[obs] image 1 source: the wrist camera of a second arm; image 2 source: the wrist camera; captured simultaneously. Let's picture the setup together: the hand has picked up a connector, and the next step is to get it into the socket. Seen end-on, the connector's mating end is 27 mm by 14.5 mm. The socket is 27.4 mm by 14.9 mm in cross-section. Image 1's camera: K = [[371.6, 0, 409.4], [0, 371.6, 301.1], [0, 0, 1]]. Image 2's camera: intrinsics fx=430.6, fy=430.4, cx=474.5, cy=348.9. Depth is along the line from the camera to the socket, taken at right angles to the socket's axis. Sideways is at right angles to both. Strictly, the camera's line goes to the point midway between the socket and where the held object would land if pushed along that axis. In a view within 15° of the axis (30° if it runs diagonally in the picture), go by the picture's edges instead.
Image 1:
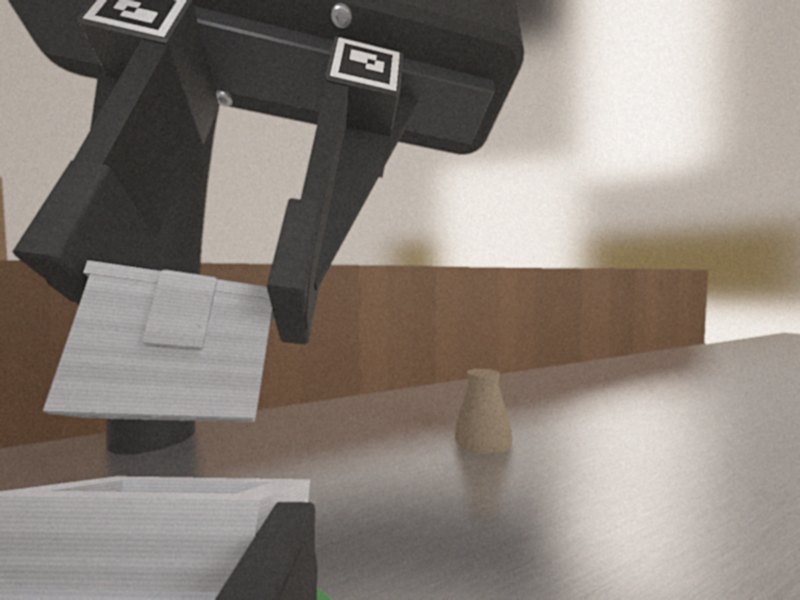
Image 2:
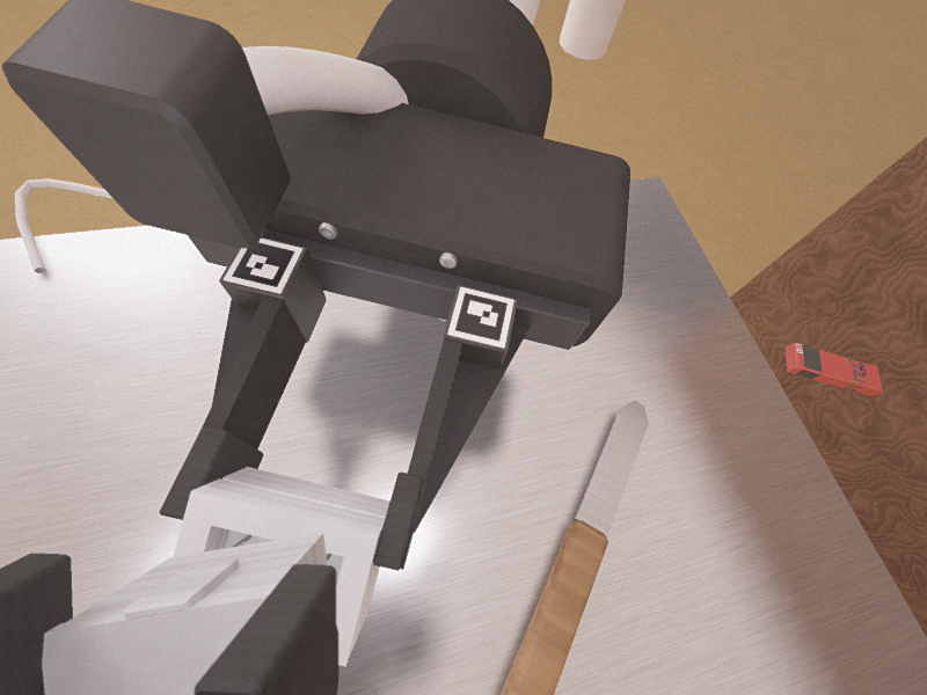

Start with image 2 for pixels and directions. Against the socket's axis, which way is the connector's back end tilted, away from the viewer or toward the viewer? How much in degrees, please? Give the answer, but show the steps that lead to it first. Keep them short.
Leading end at (252, 585)
20 mm back along its center line: (177, 661)
If it were straight, that would be at (177, 661)
The difference has a component of 0.4 px away from the viewer
At about 8.11 px/mm, that's 0.4 / 8.11 = 0.0 mm
Its back end leans asin(0.0 / 20) = 0° that way
So: 0°
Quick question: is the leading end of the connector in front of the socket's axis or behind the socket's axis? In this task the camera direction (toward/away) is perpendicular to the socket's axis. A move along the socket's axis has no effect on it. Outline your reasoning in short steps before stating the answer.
Image 2: leading end at (252, 585), socket at (267, 578)
Image 1: leading end at (167, 418), socket at (173, 486)
Let g be the gap along the axis, d the offset away from image 2's camera, and s the offset to the right in image 2
s ≈ -1.0 mm
In image 2 it looks 2.3 mm out along the axis: 0.53 g + 0.85 d + 0.01 s = 2.3
In image 1 it looks 10.2 mm out along the axis: 0.99 g + 0.05 d + 0.09 s = 10.2
Solving: g = 10.6 mm, d = -3.9 mm
So: In front
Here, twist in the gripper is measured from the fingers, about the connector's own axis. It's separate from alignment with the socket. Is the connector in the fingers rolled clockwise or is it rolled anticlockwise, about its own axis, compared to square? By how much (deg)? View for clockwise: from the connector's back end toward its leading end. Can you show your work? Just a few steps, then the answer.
Across its leading end, its midline runs from (247, 544) to (258, 627)
Square in the fingers, that would run from (255, 543) to (250, 628)
So it's rolled about 10° anticlockwise
So: Anticlockwise, 10°
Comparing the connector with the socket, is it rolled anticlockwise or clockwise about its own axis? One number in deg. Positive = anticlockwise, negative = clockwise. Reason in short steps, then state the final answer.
Across its leading end, its midline runs from (247, 544) to (258, 627)
Matched to the socket, that would run from (263, 544) to (242, 627)
So it's rolled about 22° anticlockwise
So: 22
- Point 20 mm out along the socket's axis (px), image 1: (198, 365)
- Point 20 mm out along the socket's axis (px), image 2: (208, 639)
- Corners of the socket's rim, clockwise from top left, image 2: (210, 525), (344, 556), (325, 631), (190, 600)
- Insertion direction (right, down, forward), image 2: [-0.03, 0.06, 1.00]
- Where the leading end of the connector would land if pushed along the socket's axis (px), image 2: (278, 560)
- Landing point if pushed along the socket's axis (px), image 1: (151, 488)
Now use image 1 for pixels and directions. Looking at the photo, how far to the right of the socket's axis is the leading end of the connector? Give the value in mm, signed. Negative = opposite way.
-3.0
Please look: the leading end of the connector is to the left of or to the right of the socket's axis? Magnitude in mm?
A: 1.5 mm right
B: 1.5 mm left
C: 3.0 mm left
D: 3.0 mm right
C
